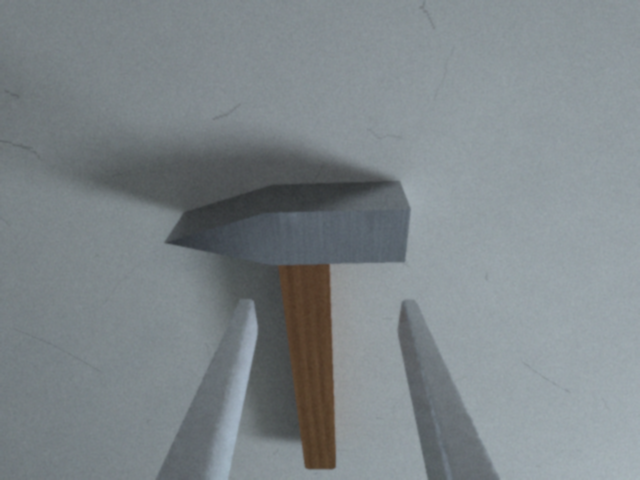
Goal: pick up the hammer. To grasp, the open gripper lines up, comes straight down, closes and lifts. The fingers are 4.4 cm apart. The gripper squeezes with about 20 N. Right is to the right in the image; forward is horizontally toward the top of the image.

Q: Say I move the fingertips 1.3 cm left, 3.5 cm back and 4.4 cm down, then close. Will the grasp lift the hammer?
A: Yes

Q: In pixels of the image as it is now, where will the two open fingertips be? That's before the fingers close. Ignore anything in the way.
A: (251, 298) and (347, 299)

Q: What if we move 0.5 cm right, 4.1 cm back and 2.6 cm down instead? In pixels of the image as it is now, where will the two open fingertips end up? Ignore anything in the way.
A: (286, 338) and (389, 339)

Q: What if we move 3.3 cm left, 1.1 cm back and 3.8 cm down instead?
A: (193, 265) and (300, 265)

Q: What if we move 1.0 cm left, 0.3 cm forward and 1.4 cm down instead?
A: (233, 276) and (365, 276)

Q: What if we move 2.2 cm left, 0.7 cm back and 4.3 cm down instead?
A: (220, 251) and (326, 251)

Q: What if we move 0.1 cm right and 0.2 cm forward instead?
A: (257, 311) and (402, 311)

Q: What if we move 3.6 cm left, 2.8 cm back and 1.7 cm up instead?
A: (142, 417) and (282, 418)

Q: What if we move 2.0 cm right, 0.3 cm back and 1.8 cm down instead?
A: (320, 284) and (446, 284)

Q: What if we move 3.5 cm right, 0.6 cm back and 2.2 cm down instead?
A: (362, 284) and (484, 284)
